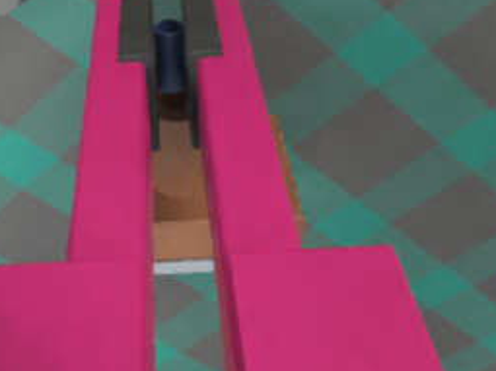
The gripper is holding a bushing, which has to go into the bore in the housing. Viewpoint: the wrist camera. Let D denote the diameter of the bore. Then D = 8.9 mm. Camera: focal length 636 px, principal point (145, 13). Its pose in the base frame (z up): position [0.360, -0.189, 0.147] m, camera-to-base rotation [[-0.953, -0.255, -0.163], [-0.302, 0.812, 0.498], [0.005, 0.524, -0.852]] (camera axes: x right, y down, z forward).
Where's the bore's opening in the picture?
(177, 97)

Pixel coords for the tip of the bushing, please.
(171, 84)

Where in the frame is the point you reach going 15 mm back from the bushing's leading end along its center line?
(168, 32)

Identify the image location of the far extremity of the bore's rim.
(176, 86)

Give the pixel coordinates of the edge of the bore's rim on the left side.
(159, 98)

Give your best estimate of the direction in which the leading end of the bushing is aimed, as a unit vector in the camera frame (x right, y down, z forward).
[0.07, 0.85, 0.52]

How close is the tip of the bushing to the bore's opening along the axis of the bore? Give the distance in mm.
6 mm

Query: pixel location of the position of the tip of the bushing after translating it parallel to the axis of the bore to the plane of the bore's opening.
(173, 104)

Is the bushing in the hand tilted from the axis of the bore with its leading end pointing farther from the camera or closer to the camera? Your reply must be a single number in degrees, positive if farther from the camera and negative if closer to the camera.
0

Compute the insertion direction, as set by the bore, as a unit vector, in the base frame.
[-0.37, 0.93, 0.00]

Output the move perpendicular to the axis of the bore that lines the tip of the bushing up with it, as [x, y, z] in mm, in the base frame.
[-1.0, -0.4, -2.6]

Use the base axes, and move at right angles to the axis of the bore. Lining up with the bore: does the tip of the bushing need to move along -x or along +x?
-x

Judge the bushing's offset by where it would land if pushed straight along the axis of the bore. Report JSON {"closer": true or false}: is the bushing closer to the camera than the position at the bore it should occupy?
{"closer": true}

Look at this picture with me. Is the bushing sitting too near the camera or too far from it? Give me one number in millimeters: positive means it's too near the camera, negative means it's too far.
+3 mm

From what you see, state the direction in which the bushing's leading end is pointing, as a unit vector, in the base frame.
[-0.37, 0.93, 0.00]

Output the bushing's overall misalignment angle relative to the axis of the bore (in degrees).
0°
